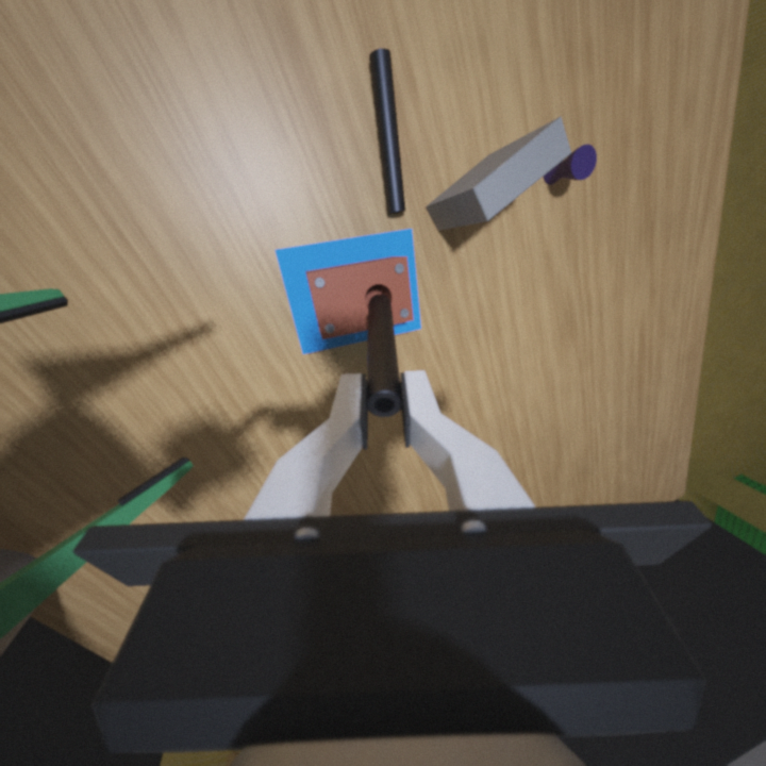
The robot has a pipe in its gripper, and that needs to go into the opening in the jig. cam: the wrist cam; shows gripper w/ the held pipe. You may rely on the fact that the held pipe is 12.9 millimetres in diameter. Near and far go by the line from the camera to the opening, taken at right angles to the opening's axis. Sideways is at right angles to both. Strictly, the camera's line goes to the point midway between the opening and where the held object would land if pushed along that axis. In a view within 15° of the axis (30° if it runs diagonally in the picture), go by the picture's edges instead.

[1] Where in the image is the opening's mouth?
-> [378, 298]

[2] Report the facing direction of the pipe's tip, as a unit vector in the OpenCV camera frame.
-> [-0.02, -0.64, 0.77]

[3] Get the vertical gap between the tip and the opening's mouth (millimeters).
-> 2.5 mm

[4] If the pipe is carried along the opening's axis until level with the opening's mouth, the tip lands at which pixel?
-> [378, 304]

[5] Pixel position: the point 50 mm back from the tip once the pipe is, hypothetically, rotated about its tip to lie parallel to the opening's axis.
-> [409, 322]

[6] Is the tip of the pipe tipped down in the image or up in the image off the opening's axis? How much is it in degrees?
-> up, 21°

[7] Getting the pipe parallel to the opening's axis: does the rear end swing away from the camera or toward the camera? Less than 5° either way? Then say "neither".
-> neither

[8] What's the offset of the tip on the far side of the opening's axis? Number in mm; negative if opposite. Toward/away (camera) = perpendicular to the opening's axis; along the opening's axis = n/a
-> 1.6
